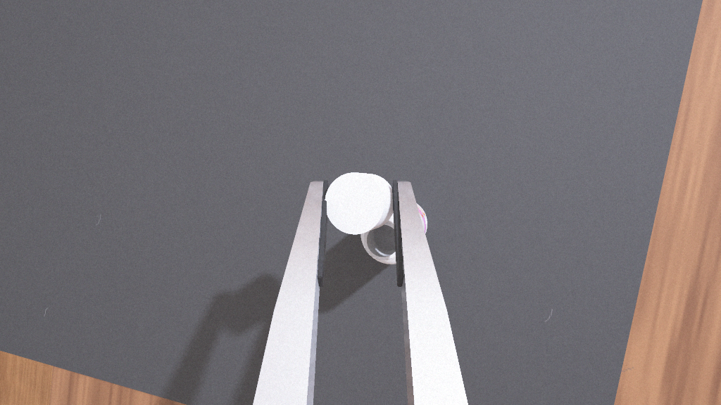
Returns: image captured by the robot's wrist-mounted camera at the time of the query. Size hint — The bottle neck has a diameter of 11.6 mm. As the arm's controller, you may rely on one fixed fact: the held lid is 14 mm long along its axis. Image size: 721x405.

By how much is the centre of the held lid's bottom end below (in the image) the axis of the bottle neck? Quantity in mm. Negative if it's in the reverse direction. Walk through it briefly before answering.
Leading end at (368, 201), bottle neck at (382, 240)
Gap along the axis ≈ 0.9 mm
Pushed straight on, it lands at (368, 201)
Its miss has a component of 39.1 px up in the image
Scale that way ≈ 3.43 px/mm
Offset = 39.1 / 3.43 = 11.4 mm
Answer: -11.4
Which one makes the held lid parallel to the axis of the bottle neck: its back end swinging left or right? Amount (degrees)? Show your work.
Leading end at (368, 201)
10 mm back along its center line: (358, 203)
If it were straight, that would be at (361, 203)
The difference has a component of 3.6 px left
At about 3.68 px/mm, that's 3.6 / 3.68 = 1.0 mm
Its back end leans asin(1.0 / 10) = 6° that way, so its leading end points right
Answer: 6° right
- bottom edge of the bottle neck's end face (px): (382, 260)
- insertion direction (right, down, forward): [0.20, -0.05, 0.98]
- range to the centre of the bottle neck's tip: 13.0 cm
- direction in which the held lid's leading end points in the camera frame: [0.29, -0.04, 0.96]
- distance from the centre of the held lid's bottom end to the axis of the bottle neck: 12.1 mm
